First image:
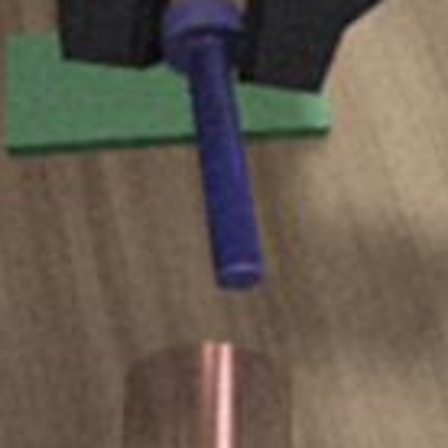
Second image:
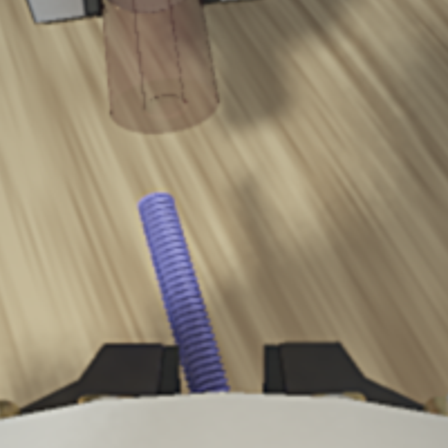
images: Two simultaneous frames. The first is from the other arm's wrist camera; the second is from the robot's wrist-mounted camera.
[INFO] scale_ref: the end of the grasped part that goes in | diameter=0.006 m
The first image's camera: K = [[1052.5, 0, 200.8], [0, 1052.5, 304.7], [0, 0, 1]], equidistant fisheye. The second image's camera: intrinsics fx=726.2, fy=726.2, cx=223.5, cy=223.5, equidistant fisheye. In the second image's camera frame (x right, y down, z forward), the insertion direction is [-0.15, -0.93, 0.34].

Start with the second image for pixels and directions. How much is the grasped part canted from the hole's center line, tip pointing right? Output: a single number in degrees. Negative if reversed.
-8
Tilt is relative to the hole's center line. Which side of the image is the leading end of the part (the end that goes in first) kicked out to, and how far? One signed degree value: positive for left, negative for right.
8°
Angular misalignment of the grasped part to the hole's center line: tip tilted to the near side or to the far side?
Far side
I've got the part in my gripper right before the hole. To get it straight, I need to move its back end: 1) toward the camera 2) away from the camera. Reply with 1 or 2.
2
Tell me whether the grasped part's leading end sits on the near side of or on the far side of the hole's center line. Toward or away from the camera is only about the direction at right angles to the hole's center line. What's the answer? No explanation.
Far side
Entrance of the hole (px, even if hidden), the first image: (208, 384)
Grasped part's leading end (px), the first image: (239, 280)
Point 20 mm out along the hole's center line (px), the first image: (211, 231)
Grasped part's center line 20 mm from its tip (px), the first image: (218, 138)
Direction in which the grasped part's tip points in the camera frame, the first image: [0.11, 0.90, -0.43]
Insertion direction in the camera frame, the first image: [-0.02, 0.85, -0.53]
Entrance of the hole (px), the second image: (164, 108)
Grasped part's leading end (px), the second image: (155, 201)
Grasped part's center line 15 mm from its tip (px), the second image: (179, 289)
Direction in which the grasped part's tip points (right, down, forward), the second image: [-0.28, -0.86, 0.43]
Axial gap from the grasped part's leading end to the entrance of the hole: 14.9 mm
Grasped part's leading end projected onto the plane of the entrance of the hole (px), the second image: (145, 117)
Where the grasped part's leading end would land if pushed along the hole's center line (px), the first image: (238, 396)
